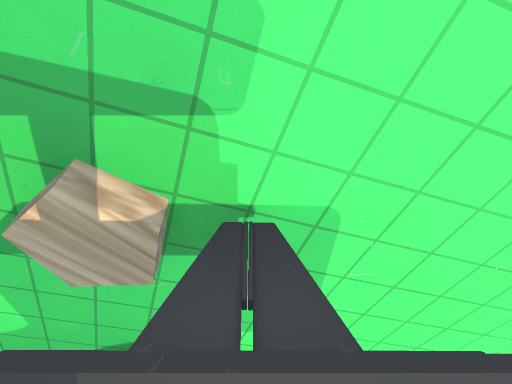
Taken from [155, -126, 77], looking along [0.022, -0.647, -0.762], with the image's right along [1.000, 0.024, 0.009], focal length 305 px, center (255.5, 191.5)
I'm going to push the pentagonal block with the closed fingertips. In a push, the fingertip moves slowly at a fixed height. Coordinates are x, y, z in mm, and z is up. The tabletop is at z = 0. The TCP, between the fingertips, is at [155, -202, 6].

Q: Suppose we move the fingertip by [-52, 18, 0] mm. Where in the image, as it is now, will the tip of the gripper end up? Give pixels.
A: [73, 184]

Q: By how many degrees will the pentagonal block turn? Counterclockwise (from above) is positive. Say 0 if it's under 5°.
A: 57
